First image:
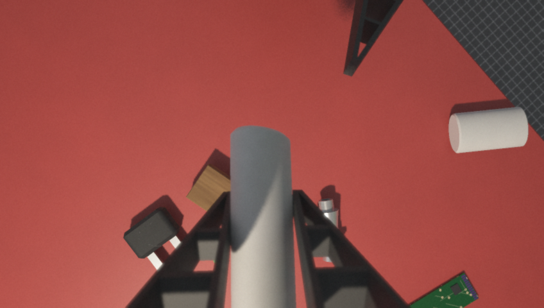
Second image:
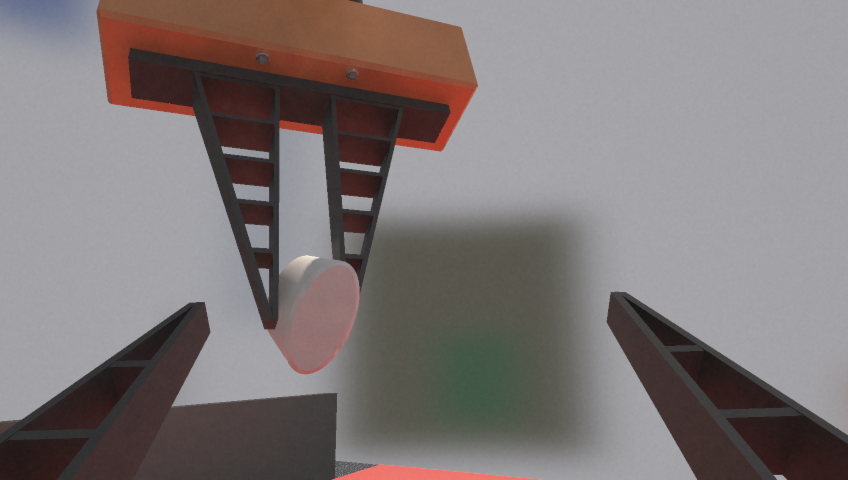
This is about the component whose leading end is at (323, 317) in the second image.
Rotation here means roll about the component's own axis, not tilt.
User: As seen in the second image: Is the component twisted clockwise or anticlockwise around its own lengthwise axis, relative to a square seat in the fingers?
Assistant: clockwise

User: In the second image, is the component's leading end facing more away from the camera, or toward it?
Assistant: toward
